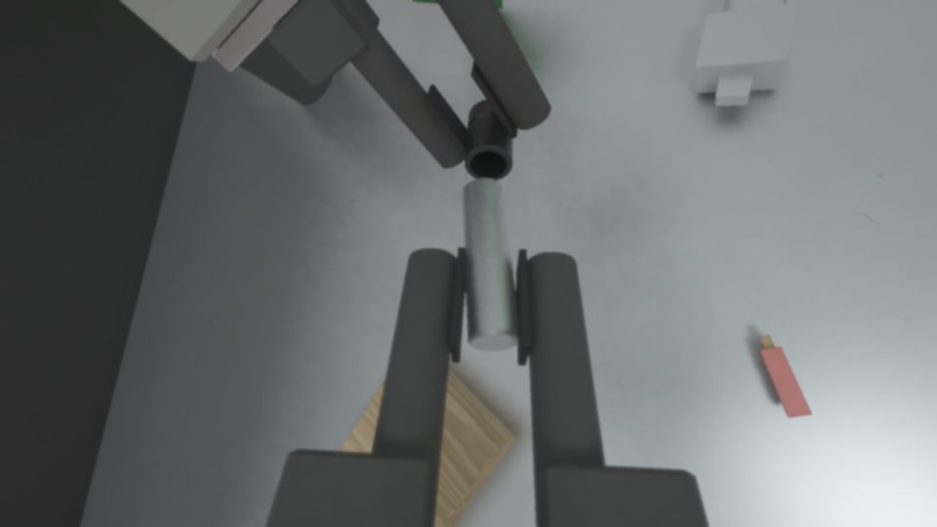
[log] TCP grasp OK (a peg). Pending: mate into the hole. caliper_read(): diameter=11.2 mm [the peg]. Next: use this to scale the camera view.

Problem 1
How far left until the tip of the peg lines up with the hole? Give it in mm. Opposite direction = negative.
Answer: -1.3
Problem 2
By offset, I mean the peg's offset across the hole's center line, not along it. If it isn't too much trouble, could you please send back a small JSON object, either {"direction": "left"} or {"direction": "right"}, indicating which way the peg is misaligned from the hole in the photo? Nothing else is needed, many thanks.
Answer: {"direction": "left"}
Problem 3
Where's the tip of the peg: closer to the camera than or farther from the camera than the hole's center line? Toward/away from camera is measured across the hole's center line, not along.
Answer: Closer
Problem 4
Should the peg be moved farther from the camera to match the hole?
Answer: Yes
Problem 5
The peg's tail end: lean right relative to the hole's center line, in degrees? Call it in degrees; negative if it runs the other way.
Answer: 5
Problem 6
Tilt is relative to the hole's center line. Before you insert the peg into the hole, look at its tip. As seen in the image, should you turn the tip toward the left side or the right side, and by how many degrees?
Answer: The right side, 5 degrees
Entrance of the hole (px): (488, 165)
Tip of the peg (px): (482, 191)
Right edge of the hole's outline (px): (506, 165)
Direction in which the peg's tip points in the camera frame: [-0.04, -0.85, 0.52]
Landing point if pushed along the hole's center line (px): (484, 142)
